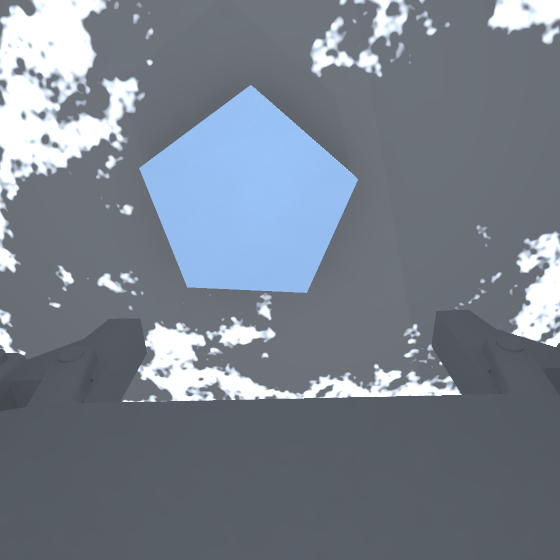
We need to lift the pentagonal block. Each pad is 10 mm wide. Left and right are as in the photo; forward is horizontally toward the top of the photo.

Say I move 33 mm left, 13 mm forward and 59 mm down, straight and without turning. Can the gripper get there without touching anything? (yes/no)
no

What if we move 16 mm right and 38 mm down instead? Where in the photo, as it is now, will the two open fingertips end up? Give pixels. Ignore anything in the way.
[231, 275] and [442, 269]

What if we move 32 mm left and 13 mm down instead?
[42, 310] and [297, 303]
